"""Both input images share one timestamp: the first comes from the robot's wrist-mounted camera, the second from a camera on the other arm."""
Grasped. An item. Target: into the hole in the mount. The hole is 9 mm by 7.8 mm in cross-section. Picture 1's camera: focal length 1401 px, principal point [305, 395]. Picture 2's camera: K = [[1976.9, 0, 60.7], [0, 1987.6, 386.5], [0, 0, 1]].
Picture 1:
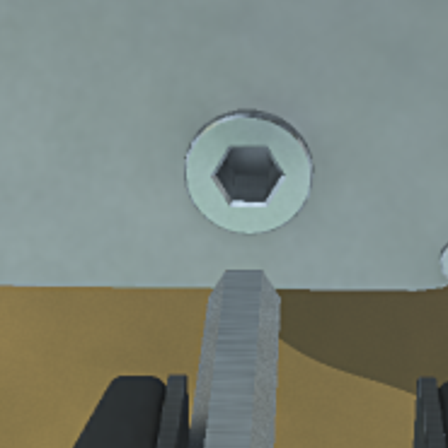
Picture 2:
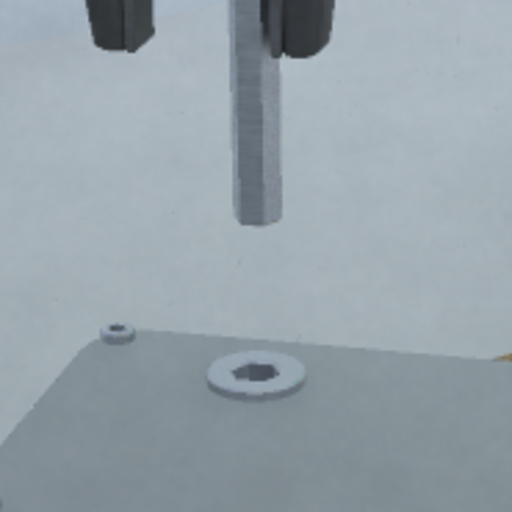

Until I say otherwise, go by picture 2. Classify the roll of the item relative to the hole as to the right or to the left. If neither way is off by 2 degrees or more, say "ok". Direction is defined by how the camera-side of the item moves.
ok

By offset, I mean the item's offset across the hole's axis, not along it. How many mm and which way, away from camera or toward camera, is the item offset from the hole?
5 mm away from the camera.

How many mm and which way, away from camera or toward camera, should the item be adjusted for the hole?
5 mm toward the camera.

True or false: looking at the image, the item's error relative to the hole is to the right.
True

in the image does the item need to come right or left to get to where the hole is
left

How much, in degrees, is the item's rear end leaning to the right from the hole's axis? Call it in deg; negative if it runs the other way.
0

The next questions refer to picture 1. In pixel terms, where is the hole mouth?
[248, 176]

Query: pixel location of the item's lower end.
[244, 296]

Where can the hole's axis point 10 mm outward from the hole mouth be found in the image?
[245, 205]

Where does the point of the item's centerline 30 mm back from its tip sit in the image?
[232, 427]

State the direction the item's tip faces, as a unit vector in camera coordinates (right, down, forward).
[0.00, -0.51, 0.86]

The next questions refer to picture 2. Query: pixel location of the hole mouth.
[256, 370]

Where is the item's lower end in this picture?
[257, 219]

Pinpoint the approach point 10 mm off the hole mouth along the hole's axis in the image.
[255, 317]

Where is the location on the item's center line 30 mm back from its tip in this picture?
[254, 48]

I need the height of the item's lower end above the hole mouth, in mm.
26 mm

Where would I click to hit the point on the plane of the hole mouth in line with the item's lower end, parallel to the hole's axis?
[260, 358]

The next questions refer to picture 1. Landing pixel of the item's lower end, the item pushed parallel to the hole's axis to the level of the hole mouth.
[252, 210]
